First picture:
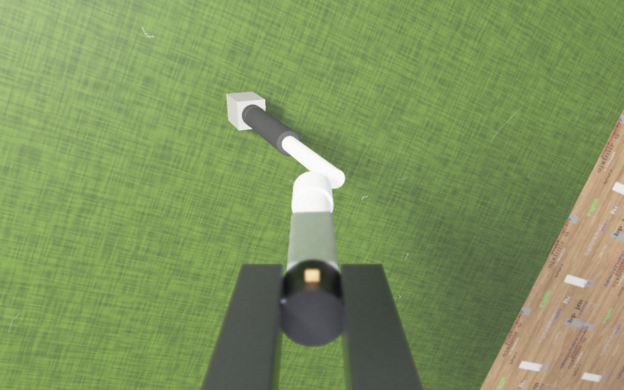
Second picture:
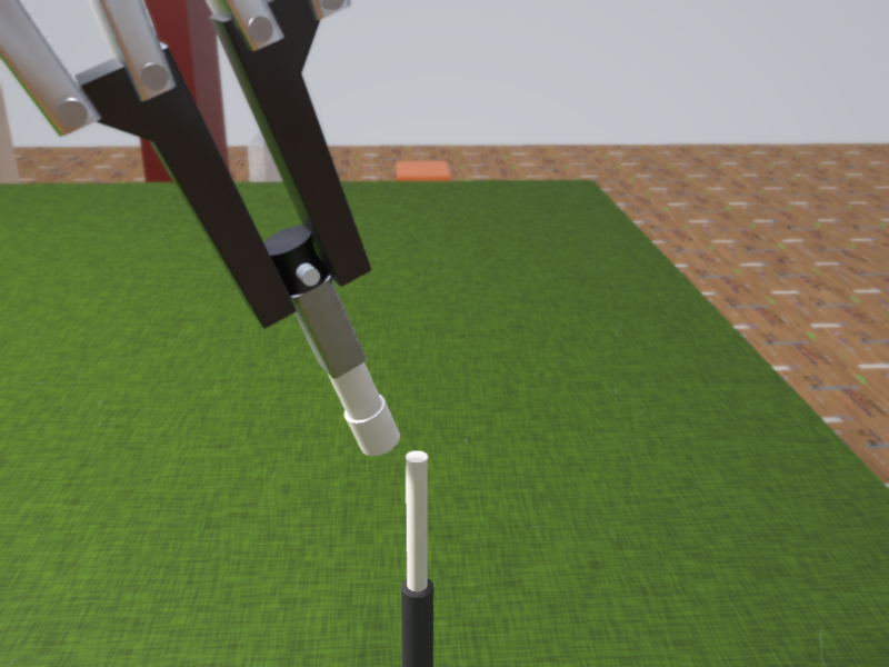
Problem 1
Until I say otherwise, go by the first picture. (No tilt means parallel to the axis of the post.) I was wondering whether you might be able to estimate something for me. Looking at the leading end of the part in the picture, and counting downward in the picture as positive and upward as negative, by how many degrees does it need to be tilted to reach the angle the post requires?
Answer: +2°
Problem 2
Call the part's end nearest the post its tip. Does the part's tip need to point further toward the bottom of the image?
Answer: Yes
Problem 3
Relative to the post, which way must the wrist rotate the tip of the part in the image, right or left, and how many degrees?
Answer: Left, 21 degrees
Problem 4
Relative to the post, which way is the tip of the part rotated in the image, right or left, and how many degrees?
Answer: Right, 21 degrees
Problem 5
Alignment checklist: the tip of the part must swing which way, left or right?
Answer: left
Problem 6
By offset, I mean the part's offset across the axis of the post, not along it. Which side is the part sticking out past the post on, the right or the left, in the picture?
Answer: left
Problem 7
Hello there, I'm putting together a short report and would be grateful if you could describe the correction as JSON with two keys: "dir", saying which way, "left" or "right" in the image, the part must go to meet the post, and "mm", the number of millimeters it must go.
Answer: {"dir": "right", "mm": 10.0}
